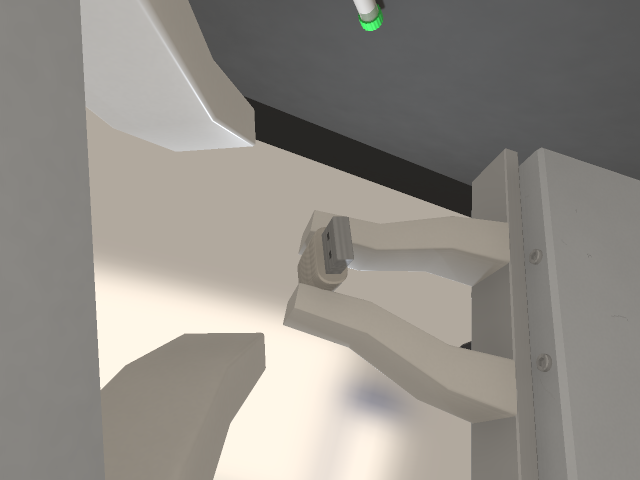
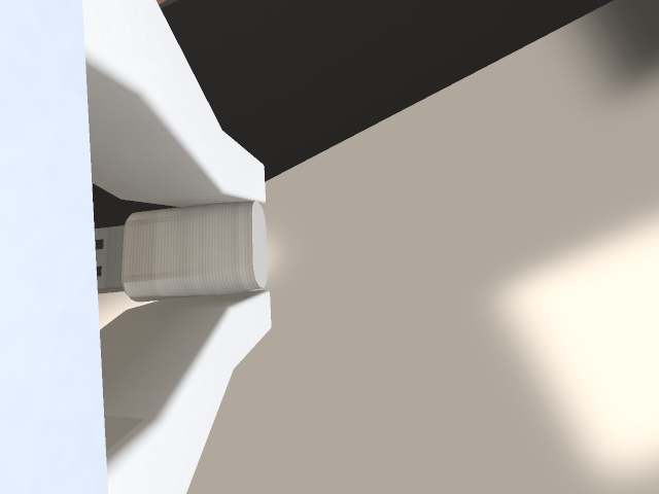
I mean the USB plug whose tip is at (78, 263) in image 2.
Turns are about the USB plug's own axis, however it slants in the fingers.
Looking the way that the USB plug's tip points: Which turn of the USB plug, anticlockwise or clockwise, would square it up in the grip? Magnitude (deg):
anticlockwise, 17°

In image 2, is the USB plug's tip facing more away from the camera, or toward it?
away
